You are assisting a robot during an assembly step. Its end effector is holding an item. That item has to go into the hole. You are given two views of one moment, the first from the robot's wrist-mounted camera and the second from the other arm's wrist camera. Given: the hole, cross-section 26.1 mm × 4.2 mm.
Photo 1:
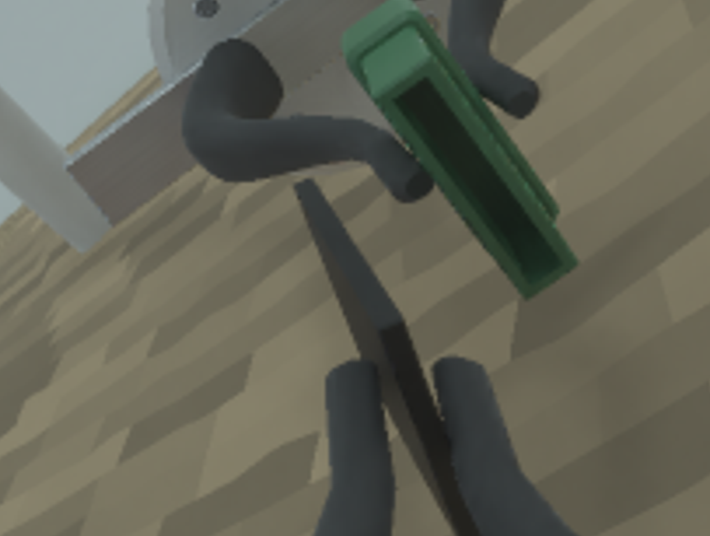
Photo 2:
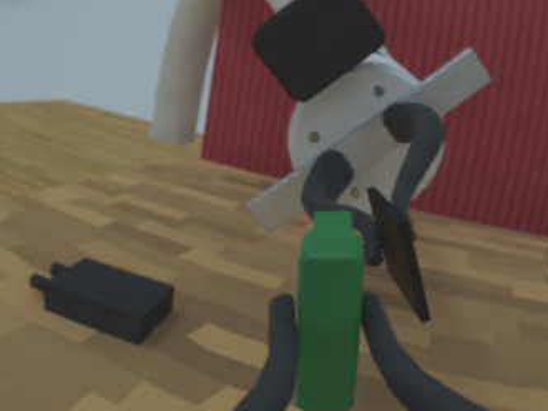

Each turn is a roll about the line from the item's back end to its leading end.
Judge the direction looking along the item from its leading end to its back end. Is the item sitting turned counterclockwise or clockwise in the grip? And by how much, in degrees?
20° clockwise

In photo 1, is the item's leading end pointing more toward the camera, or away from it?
away

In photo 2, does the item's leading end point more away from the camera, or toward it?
toward
